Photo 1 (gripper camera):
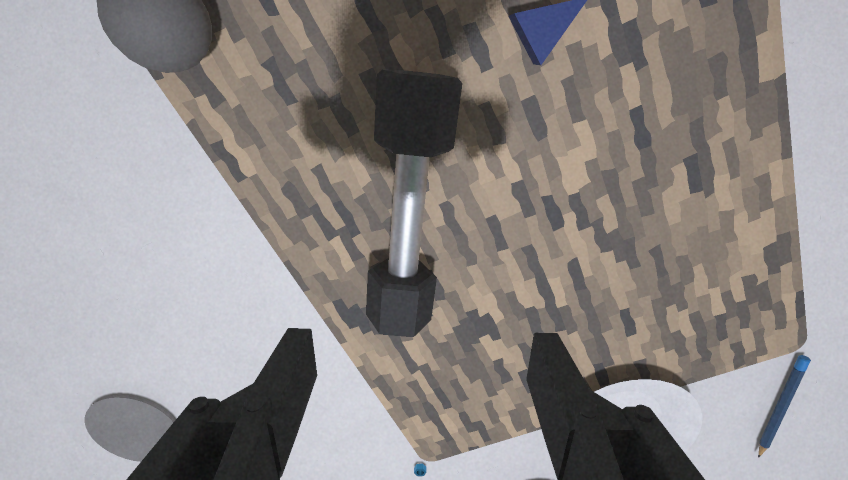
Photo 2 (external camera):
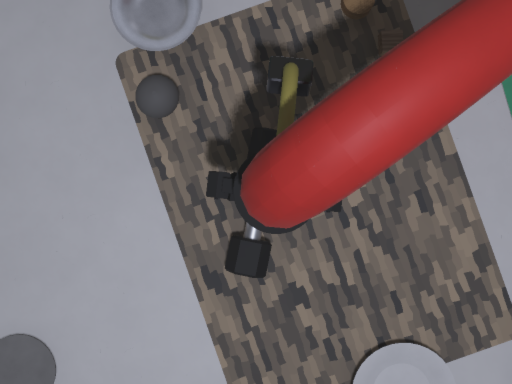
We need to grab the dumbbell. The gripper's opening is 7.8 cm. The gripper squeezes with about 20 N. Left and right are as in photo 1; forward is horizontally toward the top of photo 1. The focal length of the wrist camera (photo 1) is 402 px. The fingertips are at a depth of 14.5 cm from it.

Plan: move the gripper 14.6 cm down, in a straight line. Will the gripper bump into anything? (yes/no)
no
